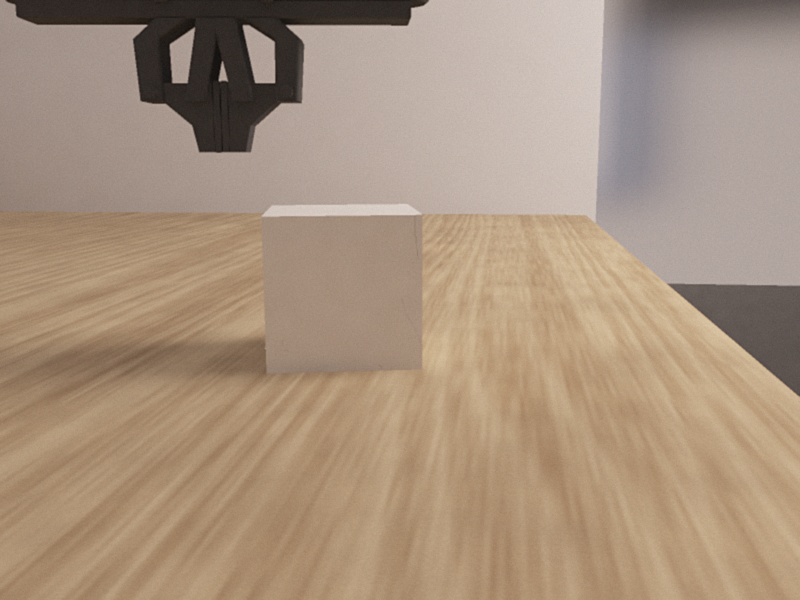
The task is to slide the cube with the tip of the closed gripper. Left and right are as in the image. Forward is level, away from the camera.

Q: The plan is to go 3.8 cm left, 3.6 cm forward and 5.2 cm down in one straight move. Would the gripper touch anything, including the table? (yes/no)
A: no
